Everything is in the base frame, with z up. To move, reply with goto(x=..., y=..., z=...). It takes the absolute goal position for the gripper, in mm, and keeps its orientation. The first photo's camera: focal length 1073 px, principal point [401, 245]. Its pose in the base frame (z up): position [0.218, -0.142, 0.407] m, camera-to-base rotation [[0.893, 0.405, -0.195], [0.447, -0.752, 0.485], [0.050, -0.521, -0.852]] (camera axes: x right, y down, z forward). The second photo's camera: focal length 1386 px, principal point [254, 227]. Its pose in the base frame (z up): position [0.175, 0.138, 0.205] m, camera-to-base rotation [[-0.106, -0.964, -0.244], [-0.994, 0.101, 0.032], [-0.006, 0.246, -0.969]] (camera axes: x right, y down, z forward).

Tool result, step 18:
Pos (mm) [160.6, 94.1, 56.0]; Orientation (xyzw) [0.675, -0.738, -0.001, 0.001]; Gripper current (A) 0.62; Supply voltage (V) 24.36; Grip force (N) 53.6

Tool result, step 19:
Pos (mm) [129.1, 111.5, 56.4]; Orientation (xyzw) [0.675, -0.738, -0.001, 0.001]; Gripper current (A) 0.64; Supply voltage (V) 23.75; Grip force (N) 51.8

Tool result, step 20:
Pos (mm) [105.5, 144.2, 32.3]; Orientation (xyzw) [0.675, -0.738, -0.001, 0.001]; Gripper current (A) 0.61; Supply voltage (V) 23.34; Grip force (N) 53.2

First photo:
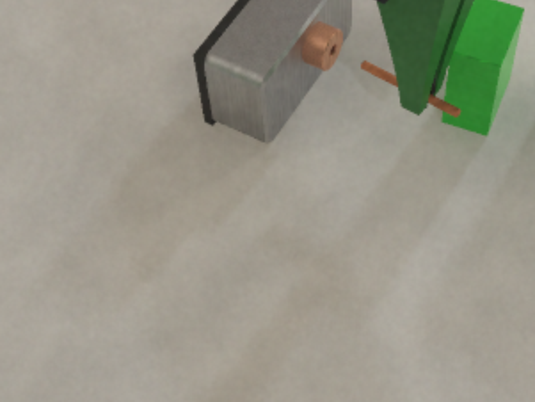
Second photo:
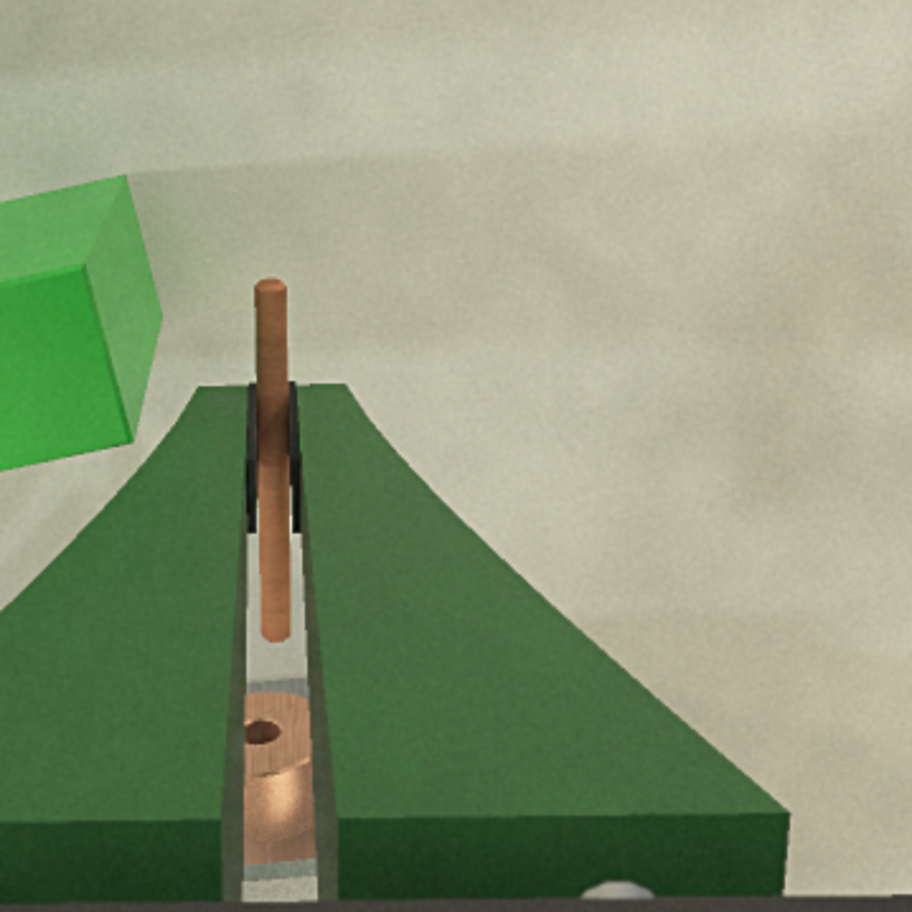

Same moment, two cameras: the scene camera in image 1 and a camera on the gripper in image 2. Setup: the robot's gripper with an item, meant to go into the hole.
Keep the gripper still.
goto(x=105.5, y=144.2, z=32.3)

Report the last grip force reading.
53.2 N

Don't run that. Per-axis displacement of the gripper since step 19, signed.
[-23.6, 32.7, -24.1]
